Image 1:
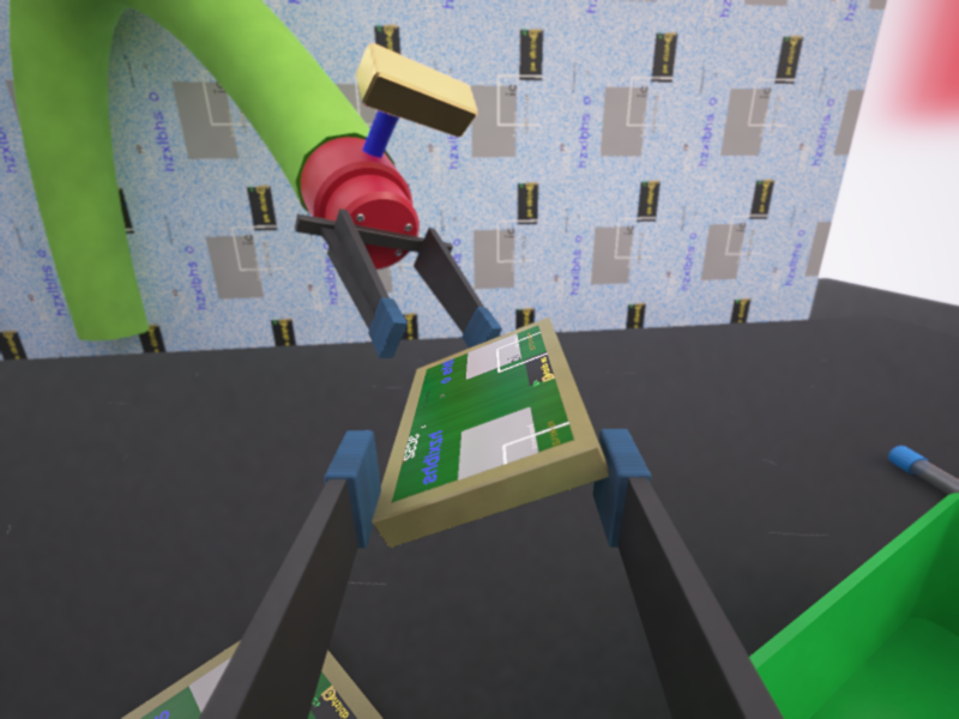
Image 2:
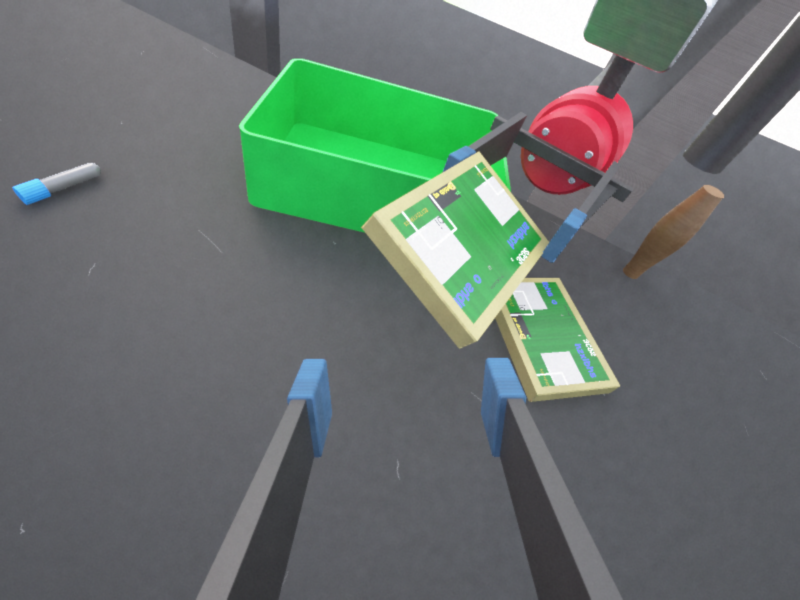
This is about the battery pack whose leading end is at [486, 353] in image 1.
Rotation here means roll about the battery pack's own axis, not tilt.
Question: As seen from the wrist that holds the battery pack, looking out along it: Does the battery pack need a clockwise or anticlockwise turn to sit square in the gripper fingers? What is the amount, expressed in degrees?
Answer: clockwise, 23°
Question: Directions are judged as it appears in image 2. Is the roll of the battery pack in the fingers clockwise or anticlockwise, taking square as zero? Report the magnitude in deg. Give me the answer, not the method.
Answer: clockwise, 23°
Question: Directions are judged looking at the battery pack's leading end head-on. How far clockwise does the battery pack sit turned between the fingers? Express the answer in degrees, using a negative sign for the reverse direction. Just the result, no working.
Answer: 23
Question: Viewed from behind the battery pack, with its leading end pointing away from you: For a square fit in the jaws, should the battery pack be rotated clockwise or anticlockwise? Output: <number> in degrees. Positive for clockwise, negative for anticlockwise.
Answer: 23
